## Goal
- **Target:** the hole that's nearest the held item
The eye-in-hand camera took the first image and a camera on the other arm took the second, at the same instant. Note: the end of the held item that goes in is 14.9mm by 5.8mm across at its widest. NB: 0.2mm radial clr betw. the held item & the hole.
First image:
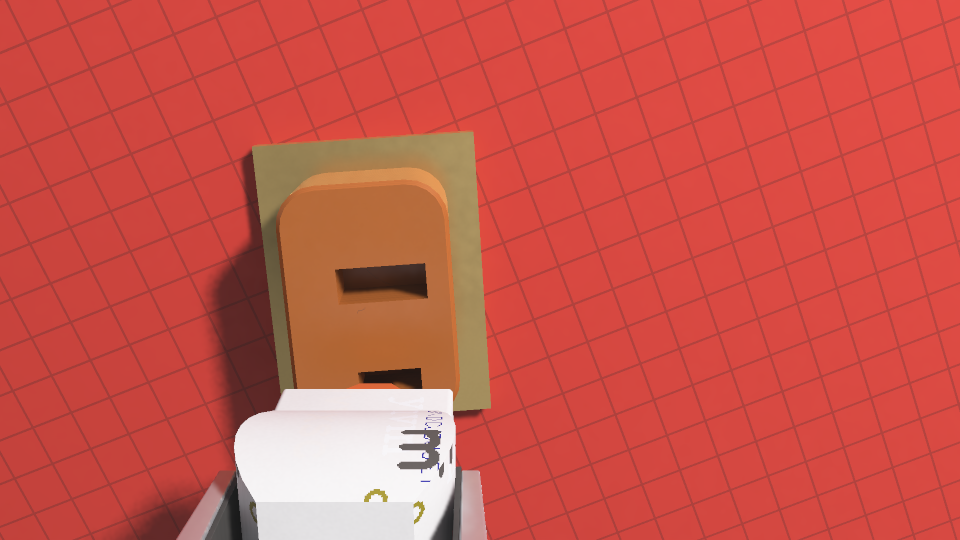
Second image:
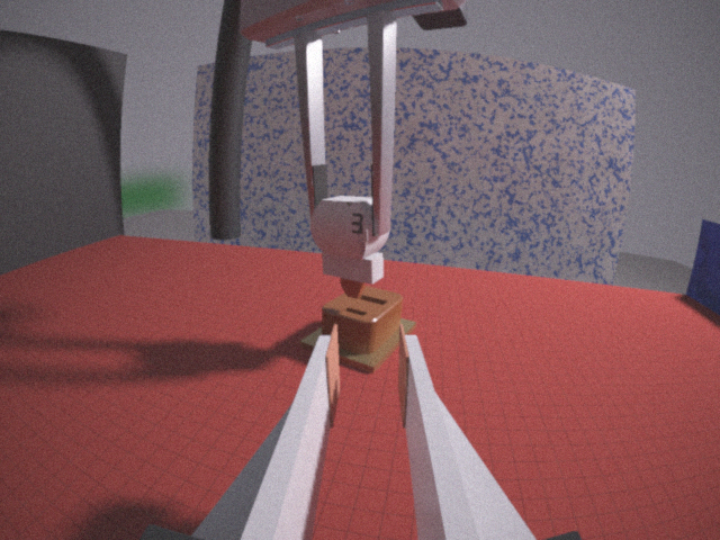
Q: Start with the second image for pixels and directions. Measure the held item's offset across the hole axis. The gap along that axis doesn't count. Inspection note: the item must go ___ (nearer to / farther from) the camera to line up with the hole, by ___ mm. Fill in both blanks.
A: Nearer to, 3 mm
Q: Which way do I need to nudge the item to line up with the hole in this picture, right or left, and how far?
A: Right, 2 mm
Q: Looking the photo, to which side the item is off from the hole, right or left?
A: Left
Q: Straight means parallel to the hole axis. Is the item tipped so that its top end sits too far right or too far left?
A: left
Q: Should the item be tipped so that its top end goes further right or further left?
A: right
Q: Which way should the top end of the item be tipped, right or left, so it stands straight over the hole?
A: It should be tipped right.
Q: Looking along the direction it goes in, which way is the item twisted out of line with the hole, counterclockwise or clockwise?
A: It's twisted 3.5° clockwise out of line.
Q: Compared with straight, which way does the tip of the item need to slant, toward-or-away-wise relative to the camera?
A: Toward the camera
